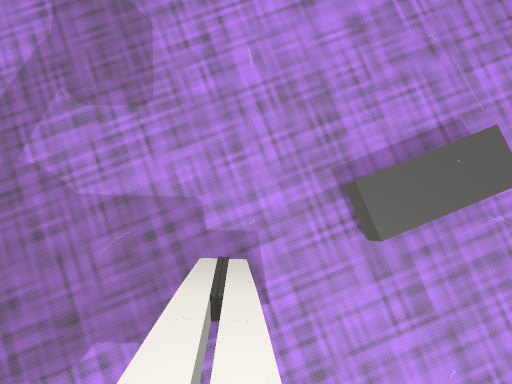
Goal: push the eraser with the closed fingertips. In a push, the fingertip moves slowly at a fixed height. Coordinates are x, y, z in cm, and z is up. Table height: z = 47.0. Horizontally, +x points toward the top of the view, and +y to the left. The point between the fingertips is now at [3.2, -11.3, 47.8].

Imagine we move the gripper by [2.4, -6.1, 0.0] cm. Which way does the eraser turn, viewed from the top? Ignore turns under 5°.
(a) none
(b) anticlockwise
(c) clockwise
a

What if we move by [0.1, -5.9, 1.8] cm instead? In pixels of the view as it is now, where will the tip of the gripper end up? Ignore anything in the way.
[407, 271]

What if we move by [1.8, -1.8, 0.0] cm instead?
[271, 221]

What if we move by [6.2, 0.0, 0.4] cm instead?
[225, 105]
